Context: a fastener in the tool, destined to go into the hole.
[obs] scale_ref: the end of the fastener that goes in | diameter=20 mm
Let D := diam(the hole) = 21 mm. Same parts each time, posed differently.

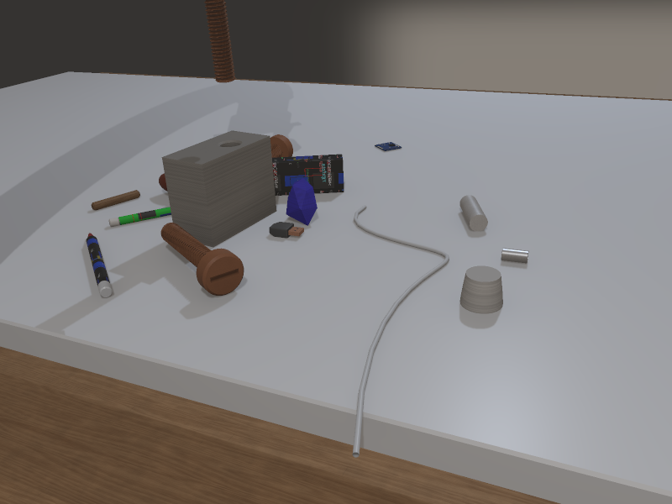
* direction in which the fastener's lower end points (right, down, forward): [0.04, 0.85, 0.52]

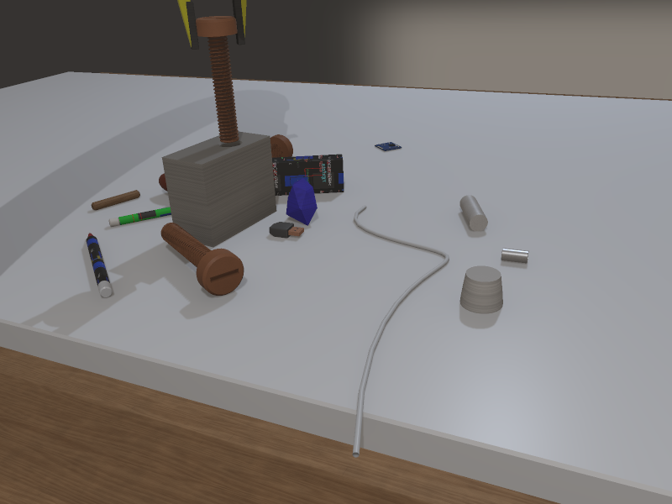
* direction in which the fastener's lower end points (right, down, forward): [0.04, 0.90, 0.44]

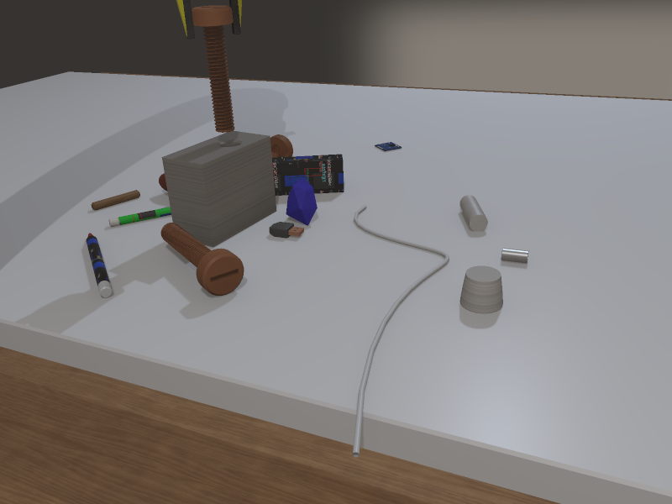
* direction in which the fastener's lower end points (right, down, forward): [0.03, 0.89, 0.45]

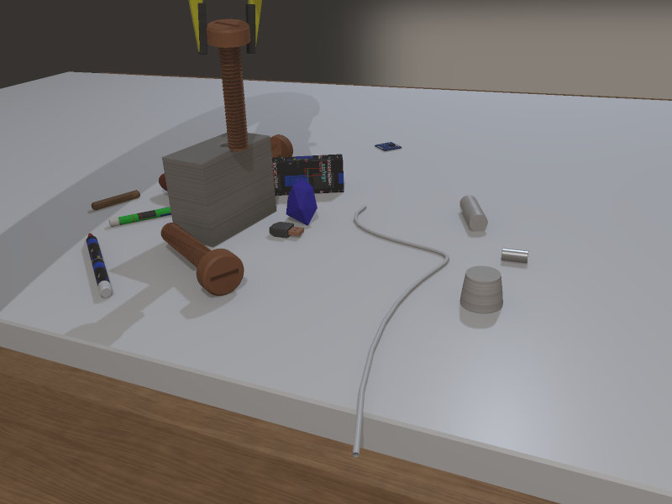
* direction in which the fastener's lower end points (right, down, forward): [0.00, 0.82, 0.57]

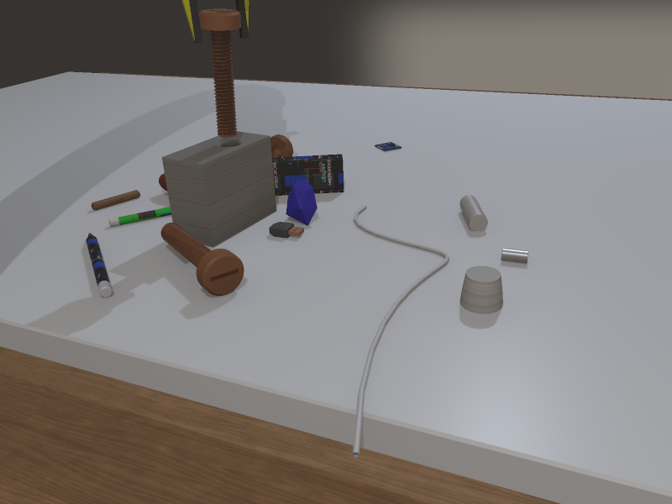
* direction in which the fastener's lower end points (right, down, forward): [-0.02, 0.89, 0.46]

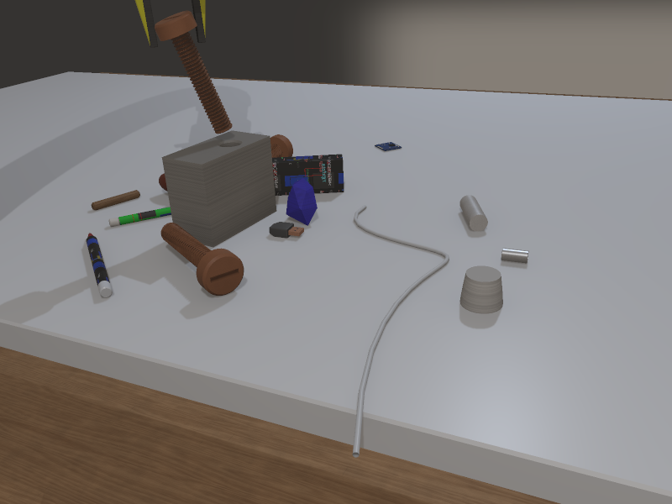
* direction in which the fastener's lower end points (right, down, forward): [0.33, 0.80, 0.50]

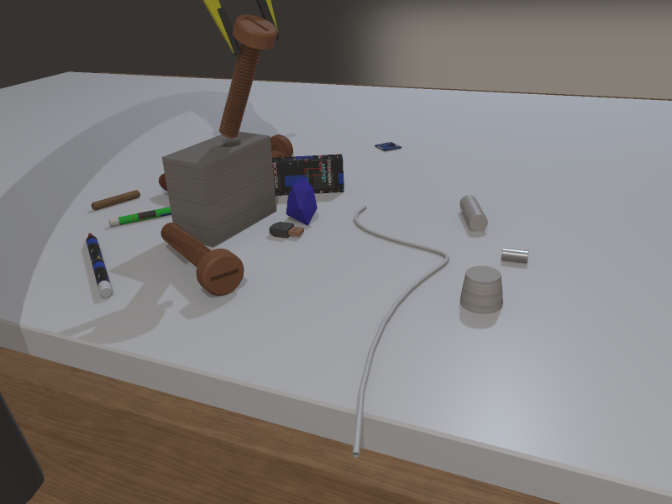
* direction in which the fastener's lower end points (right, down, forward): [-0.32, 0.71, 0.62]
